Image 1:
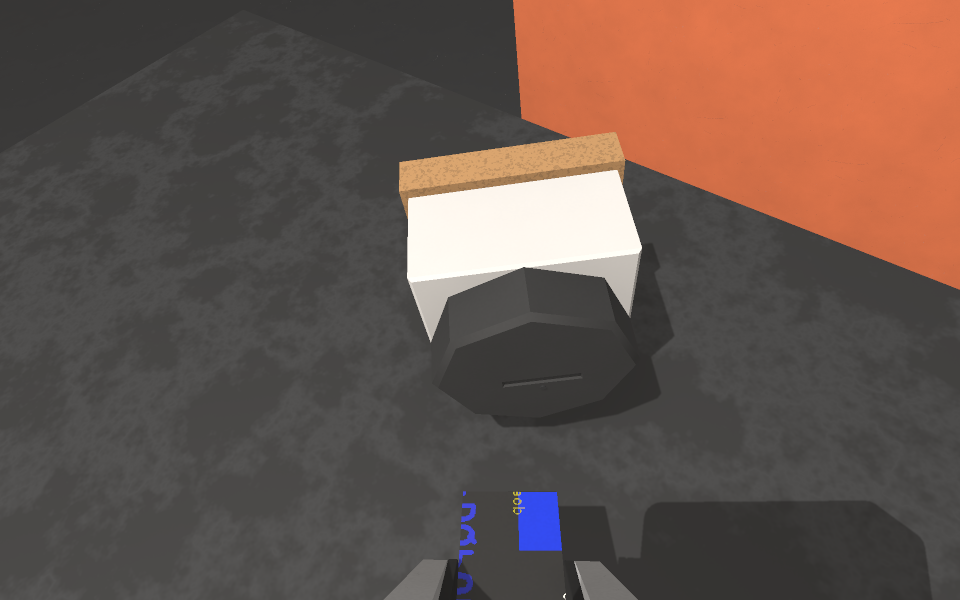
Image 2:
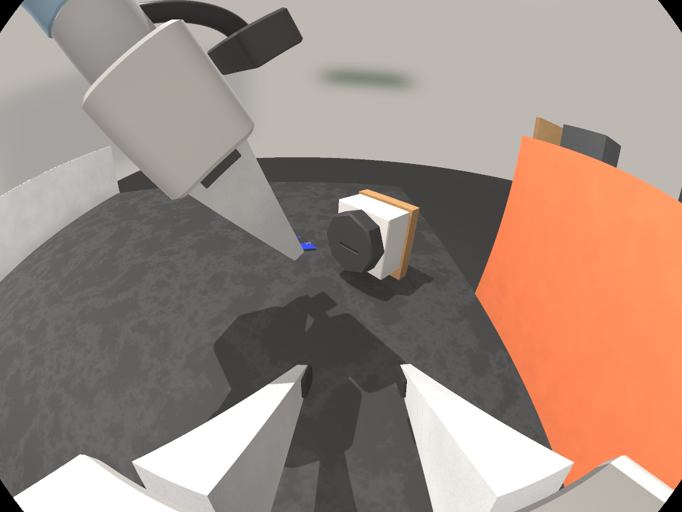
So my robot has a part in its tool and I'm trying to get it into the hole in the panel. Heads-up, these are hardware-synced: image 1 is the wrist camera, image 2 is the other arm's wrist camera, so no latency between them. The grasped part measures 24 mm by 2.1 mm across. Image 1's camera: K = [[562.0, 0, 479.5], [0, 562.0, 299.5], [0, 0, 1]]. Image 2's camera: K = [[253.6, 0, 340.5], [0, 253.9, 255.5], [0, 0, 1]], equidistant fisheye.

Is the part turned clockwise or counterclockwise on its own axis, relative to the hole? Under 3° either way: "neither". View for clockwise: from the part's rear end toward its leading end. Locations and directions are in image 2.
Clockwise

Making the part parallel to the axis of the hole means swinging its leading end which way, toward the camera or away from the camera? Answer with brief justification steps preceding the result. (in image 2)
Leading end at (309,242)
10 mm back along its center line: (299,243)
If it were straight, that would be at (300,246)
The difference has a component of 0.7 px toward the camera
At about 0.57 px/mm, that's 0.7 / 0.57 = 1.2 mm
Its rear end leans asin(1.2 / 10) = 7° that way, so its leading end points away from the camera
Answer: Toward

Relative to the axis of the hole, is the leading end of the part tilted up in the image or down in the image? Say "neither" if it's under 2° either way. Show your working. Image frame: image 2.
Leading end at (309,242)
10 mm back along its center line: (299,243)
If it were straight, that would be at (300,246)
The difference has a component of 2.9 px up in the image
At about 1.14 px/mm, that's 2.9 / 1.14 = 2.5 mm
Its rear end leans asin(2.5 / 10) = 14° that way, so its leading end points down in the image
Answer: Down

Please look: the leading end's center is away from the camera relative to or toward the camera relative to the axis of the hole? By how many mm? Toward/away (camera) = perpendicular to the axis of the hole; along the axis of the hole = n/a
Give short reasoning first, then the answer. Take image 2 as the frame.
Image 2: leading end at (309,242), hole at (348,247)
Image 1: leading end at (509,493), hole at (542,380)
Let g be the gap along the axis, d the offset away from image 2's camera, and s the offset downward in image 2
s ≈ -18.6 mm
In image 2 it looks 30.3 mm out along the axis: 0.77 g + 0.64 d + 0.03 s = 30.3
In image 1 it looks -12.6 mm across the axis (right is positive): -0.82 d + 0.58 s = -12.6
Solving: g = 38.2 mm, d = 2.2 mm
Answer: Away, 2.2 mm
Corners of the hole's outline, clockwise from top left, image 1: (503,382), (581,373), (581,377), (504,386)
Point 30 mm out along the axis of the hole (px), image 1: (556,473)
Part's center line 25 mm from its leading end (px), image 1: (511,593)
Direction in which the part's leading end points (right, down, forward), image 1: [0.03, -0.62, 0.78]
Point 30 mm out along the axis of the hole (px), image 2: (325,258)
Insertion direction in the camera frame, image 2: [0.72, -0.34, 0.61]
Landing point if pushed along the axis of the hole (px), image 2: (339,231)
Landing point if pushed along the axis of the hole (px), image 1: (497,364)

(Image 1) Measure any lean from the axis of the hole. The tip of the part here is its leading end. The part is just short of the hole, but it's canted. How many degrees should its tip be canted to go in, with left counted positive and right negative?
+4°
